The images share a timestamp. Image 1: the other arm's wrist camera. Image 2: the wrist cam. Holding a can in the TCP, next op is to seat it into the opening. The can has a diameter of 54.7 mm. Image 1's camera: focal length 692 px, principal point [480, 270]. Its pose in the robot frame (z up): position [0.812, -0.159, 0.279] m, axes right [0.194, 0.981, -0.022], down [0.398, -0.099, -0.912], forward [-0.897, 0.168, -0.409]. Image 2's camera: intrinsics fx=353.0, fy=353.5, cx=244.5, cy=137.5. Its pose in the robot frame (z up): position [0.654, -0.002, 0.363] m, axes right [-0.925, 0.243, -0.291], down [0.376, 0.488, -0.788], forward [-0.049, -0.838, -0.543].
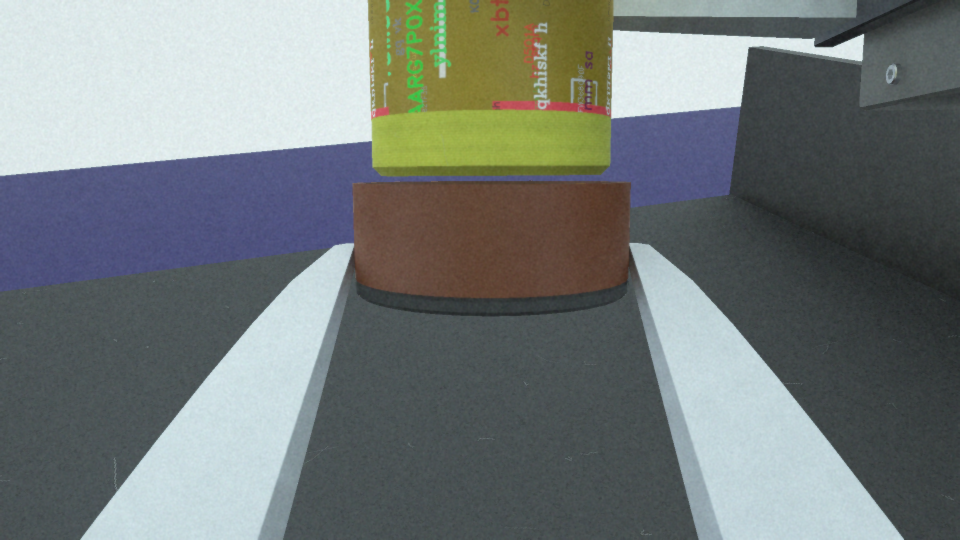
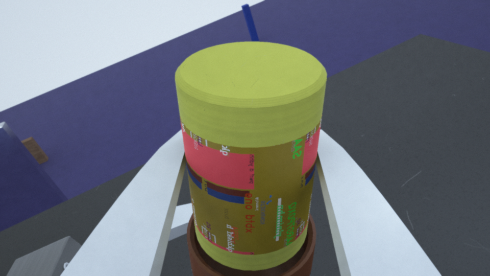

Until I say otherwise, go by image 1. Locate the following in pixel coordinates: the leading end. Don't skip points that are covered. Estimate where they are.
[491, 175]
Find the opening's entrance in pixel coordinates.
[491, 182]
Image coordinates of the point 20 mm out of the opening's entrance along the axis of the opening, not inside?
[491, 94]
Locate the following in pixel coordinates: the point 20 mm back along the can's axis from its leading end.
[490, 87]
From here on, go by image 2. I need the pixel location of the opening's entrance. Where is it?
[251, 227]
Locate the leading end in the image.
[251, 224]
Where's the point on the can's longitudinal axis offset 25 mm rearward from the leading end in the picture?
[251, 187]
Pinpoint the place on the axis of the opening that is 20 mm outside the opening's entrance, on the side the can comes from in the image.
[251, 197]
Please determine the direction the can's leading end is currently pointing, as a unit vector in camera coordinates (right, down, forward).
[0.01, 0.82, 0.57]
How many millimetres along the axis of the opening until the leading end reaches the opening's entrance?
1.6 mm
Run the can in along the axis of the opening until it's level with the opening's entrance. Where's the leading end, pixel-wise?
[251, 227]
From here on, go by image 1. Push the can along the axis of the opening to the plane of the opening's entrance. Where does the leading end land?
[491, 182]
